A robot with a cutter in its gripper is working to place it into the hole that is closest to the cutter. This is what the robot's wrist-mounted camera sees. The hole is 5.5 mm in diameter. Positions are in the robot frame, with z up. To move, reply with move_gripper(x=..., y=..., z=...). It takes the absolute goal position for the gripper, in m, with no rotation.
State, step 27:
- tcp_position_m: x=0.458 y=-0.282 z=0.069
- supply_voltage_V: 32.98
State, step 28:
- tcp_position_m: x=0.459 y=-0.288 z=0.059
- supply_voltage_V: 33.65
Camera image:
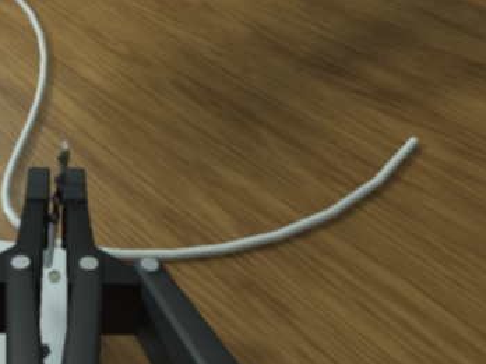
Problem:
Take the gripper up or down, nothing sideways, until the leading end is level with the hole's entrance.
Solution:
move_gripper(x=0.459, y=-0.288, z=0.045)

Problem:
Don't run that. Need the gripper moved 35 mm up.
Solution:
move_gripper(x=0.459, y=-0.288, z=0.094)

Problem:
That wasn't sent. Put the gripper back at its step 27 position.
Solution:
move_gripper(x=0.458, y=-0.282, z=0.069)
